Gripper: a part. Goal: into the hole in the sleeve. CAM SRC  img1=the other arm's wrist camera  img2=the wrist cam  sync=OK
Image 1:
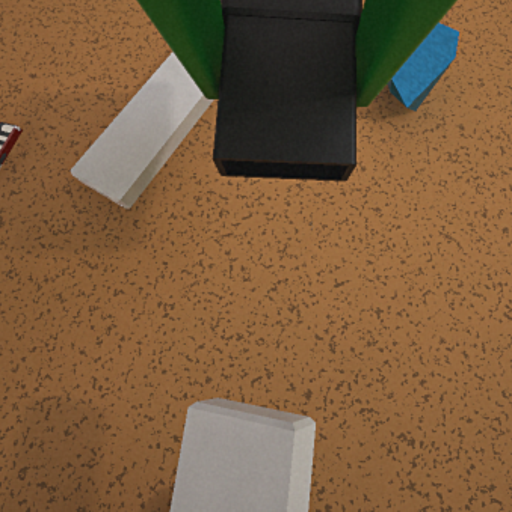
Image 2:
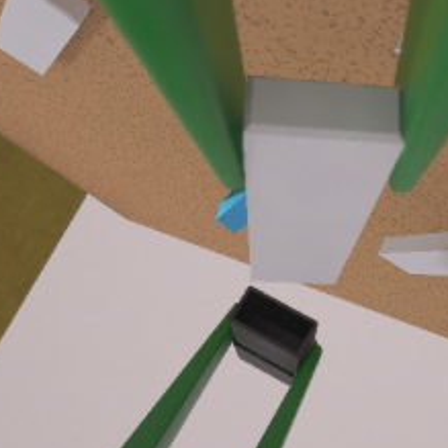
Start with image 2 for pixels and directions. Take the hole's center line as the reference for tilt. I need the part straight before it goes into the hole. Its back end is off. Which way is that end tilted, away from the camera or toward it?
Toward the camera.
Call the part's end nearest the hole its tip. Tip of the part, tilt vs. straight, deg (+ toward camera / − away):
-5°
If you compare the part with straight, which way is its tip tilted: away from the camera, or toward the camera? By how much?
Away from the camera, 5 degrees
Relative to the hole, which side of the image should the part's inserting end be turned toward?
Right
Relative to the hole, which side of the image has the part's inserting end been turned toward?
Left
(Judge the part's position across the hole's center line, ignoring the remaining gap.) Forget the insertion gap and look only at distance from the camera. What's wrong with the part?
Too far from the camera.
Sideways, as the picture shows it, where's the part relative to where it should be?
Too far right
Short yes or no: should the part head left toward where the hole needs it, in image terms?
Yes
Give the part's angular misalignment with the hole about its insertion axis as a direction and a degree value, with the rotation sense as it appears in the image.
anticlockwise 28 deg
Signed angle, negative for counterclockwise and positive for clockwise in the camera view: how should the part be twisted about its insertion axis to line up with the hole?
28°
